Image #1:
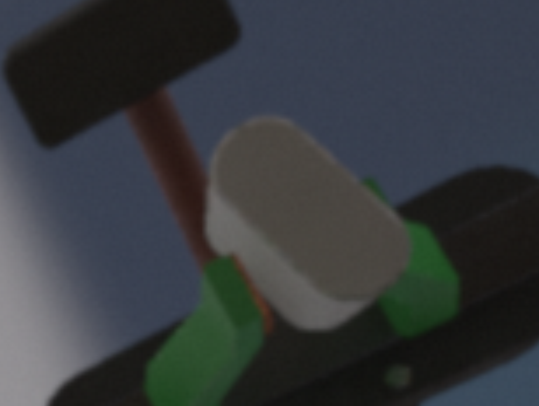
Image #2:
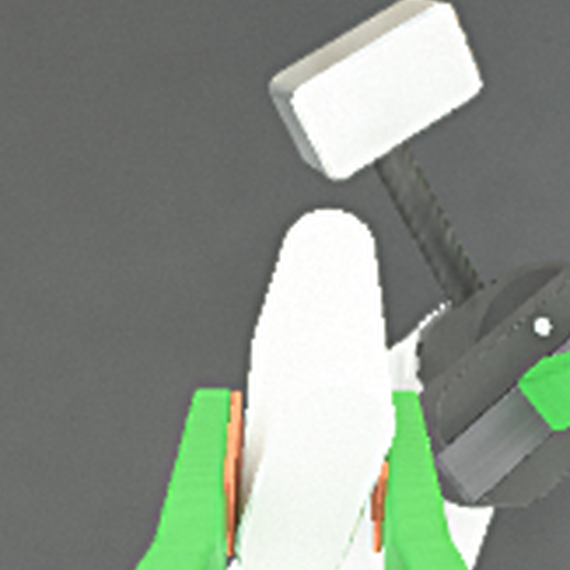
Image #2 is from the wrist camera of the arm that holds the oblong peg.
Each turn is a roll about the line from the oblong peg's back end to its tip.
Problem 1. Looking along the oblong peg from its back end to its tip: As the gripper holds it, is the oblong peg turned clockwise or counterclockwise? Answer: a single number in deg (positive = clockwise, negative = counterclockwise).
16
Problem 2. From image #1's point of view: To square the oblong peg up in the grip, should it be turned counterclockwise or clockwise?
Clockwise
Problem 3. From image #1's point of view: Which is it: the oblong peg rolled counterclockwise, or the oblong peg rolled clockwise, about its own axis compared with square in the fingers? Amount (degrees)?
Counterclockwise, 16 deg
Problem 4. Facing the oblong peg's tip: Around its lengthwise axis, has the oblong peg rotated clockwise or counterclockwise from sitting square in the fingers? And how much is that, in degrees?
Counterclockwise, 16 deg
